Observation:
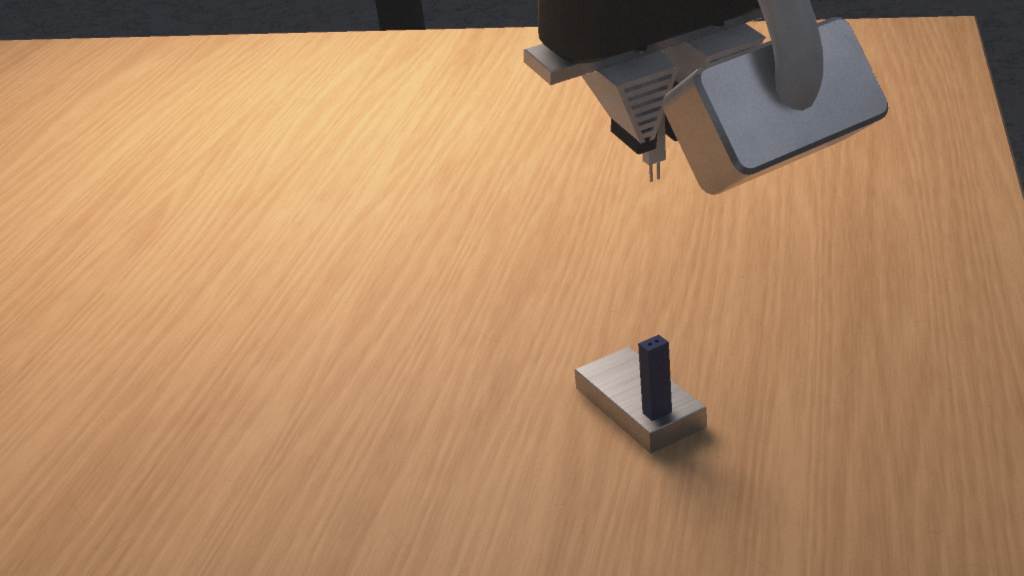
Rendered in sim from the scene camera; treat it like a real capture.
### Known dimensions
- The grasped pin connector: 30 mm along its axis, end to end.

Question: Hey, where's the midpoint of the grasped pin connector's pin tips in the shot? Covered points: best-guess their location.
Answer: (654, 180)
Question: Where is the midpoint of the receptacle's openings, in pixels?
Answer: (653, 342)
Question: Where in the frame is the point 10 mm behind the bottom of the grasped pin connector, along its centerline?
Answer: (654, 157)
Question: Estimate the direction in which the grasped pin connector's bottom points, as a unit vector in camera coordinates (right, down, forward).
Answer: [0.09, 0.85, 0.52]
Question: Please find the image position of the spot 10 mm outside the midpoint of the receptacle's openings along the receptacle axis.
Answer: (652, 323)
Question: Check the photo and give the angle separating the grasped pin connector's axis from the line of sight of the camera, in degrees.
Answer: 63°
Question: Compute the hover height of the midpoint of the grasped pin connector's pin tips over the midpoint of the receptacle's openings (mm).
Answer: 77.2 mm
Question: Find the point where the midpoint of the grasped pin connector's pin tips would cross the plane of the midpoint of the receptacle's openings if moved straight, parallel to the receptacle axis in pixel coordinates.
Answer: (662, 341)
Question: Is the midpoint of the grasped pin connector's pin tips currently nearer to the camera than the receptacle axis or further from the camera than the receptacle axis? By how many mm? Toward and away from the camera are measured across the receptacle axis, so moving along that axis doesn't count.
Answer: further, 0.9 mm
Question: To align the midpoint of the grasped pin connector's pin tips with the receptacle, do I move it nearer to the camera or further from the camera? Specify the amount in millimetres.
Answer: nearer, 0.9 mm
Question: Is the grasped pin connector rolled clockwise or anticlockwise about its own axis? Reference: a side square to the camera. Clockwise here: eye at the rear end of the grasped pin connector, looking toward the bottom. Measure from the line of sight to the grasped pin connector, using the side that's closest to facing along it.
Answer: anticlockwise
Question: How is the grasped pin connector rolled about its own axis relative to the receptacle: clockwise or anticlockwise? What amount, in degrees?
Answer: Can't tell exactly from this view: probably between 19° clockwise and 18° anticlockwise. I'd look again from closer, or from another side.
